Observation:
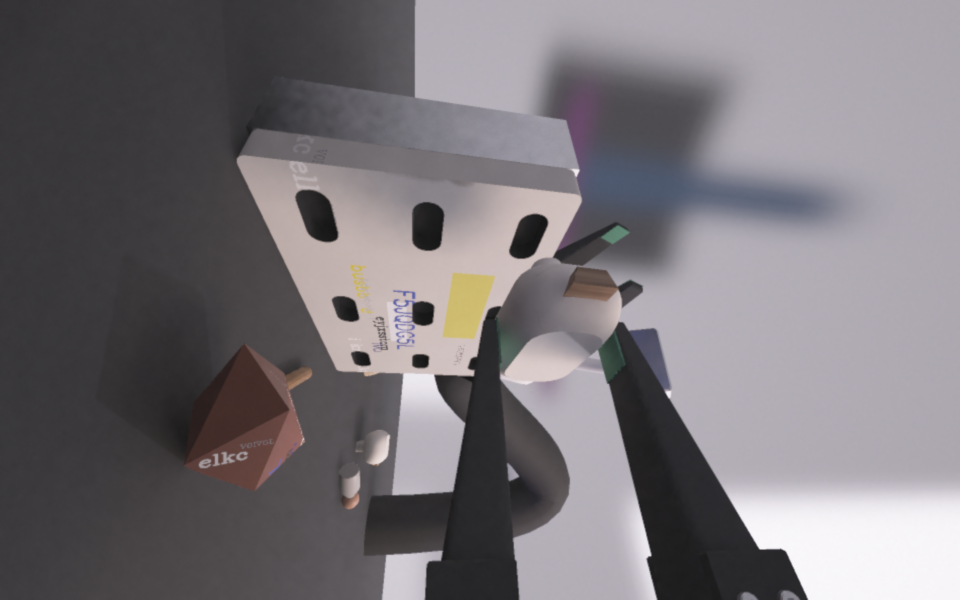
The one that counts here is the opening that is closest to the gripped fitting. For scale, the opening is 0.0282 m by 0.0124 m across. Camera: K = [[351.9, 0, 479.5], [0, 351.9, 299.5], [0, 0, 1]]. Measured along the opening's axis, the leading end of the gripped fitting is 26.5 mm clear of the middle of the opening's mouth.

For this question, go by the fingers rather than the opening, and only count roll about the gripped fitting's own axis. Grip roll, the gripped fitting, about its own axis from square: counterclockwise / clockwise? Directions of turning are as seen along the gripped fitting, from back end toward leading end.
Clockwise
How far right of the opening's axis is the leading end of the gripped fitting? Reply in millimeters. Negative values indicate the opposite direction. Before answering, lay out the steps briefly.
Leading end at (538, 278), opening at (527, 238)
Gap along the axis ≈ 26.5 mm
Pushed straight in, it lands at (530, 225)
Its miss has a component of 4.8 px right
Scale that way ≈ 2.45 px/mm
Offset = 4.8 / 2.45 = 2.0 mm
Answer: 2.0
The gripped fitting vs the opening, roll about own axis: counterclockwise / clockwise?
Clockwise
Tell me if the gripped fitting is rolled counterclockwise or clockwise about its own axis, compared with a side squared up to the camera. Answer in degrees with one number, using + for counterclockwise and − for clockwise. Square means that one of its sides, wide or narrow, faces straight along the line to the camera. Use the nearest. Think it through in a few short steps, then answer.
Across its leading end, its midline runs from (525, 277) to (551, 280)
Square to the camera, that would run from (524, 280) to (552, 276)
So it's rolled about 25° clockwise
Answer: -25
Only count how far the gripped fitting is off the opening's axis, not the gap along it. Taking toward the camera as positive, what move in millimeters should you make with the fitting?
-7.0 mm
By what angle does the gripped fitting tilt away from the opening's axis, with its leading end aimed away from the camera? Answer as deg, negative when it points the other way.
0
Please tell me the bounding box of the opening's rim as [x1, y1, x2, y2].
[509, 213, 548, 259]
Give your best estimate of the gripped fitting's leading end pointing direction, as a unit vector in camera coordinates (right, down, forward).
[-0.02, -0.84, 0.54]
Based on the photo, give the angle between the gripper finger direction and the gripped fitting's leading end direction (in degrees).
5 degrees
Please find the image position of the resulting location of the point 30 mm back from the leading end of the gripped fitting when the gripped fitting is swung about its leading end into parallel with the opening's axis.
(548, 355)
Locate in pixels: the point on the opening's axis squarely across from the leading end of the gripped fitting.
(534, 290)
